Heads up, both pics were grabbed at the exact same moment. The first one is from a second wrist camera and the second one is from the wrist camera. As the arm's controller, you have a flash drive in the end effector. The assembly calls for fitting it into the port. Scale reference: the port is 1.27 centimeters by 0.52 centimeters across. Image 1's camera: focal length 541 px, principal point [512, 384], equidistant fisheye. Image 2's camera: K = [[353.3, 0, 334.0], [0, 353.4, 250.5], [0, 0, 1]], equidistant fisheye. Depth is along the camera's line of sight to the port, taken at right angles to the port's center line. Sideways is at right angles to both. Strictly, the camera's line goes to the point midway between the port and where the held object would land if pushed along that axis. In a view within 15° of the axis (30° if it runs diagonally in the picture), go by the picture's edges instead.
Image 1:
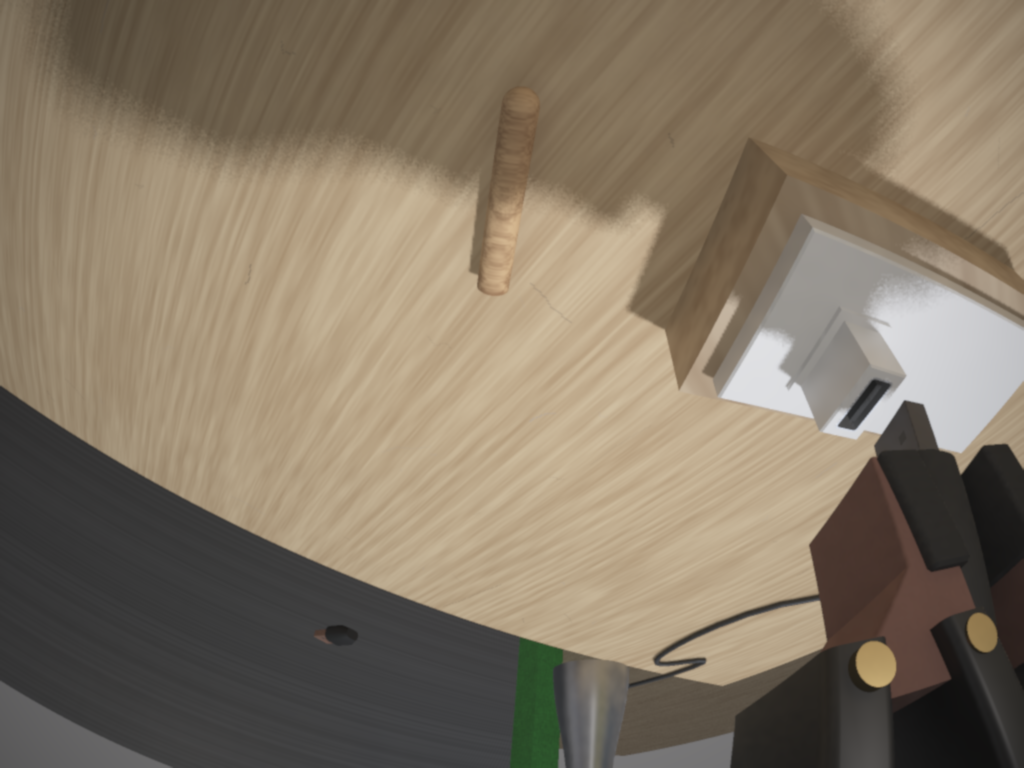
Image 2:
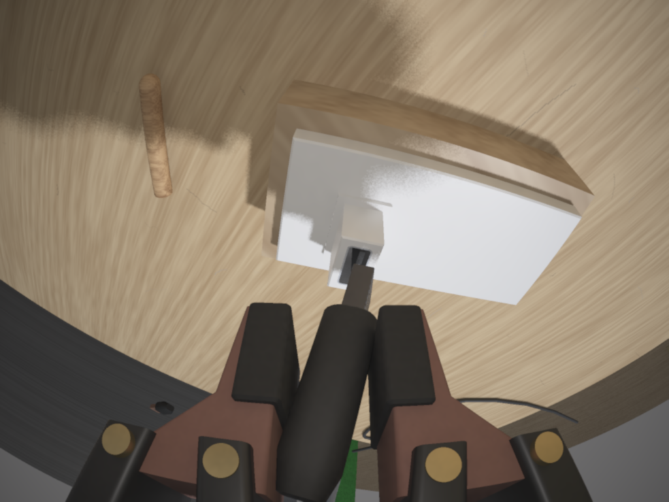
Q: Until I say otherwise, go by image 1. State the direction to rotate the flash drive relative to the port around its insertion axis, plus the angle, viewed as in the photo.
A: clockwise, 11.0°
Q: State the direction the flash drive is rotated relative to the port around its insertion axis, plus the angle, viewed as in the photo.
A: counterclockwise, 11.0°
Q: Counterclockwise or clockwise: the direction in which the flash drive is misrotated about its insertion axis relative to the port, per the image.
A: counterclockwise
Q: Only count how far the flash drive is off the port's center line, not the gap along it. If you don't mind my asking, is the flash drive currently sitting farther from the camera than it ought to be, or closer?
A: closer
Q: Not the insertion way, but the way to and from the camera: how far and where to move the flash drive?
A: 1.2 mm farther from the camera
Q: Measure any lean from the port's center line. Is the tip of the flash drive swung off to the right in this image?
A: Yes.
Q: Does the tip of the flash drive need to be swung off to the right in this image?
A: No.
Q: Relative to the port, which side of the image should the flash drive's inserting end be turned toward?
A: Left
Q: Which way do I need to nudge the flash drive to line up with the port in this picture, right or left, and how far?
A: Left, 4.1 mm
